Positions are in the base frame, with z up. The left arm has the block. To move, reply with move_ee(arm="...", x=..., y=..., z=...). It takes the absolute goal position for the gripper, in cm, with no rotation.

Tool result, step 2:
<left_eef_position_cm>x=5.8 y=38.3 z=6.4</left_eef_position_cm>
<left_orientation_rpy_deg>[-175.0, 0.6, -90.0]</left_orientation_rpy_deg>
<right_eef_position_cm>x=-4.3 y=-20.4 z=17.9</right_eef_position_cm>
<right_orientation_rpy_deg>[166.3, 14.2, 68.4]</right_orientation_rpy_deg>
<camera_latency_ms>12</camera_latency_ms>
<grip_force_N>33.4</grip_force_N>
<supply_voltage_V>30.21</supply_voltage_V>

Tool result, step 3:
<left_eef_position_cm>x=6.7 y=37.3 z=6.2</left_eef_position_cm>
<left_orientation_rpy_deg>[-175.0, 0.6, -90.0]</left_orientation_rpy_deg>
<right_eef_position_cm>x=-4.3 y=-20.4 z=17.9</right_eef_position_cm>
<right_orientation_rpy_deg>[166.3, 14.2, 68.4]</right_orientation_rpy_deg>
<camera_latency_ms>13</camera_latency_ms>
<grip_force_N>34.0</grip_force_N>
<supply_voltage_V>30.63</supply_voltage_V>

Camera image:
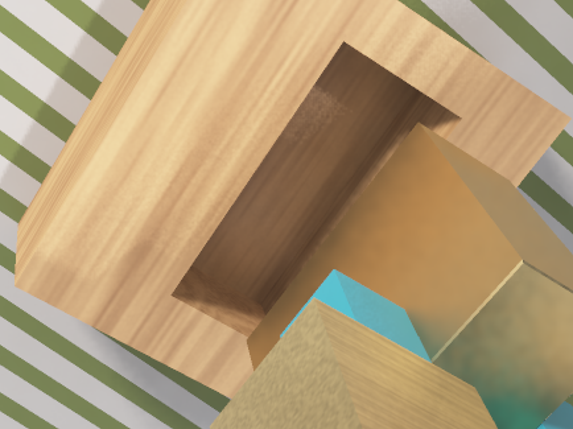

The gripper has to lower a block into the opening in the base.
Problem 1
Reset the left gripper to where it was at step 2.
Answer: move_ee(arm="left", x=5.8, y=38.3, z=6.4)
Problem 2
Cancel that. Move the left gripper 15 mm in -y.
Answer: move_ee(arm="left", x=6.7, y=35.8, z=6.2)
